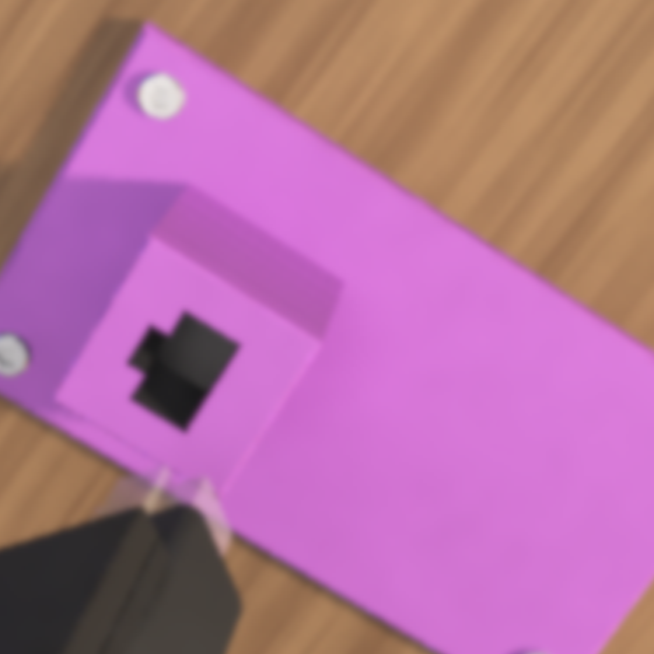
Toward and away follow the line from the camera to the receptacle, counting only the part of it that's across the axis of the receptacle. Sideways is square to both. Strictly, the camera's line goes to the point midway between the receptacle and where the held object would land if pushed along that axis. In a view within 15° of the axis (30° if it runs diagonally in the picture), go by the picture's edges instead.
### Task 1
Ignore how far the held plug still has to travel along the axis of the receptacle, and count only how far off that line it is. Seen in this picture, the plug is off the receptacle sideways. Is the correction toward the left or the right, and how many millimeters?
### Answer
Toward the left, 5.2 mm

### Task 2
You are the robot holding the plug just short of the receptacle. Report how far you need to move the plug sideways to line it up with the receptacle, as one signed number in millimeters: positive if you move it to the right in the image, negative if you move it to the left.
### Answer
-5.2 mm

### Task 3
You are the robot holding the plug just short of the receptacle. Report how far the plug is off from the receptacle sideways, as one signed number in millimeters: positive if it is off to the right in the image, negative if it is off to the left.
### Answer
+5.2 mm

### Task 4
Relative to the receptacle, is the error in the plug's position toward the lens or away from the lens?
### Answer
Away from the lens

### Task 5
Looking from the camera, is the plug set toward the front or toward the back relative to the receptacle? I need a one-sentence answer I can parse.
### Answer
It is set toward the back.

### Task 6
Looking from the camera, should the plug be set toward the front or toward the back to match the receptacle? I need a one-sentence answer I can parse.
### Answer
It should be set toward the front.

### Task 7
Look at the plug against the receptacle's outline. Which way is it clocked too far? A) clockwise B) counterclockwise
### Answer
A
